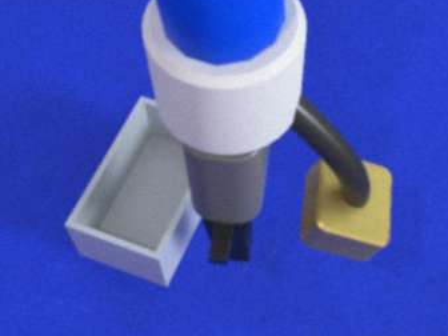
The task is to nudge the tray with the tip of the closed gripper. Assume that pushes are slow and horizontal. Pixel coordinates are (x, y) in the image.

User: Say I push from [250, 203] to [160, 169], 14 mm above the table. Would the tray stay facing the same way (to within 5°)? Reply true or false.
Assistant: false
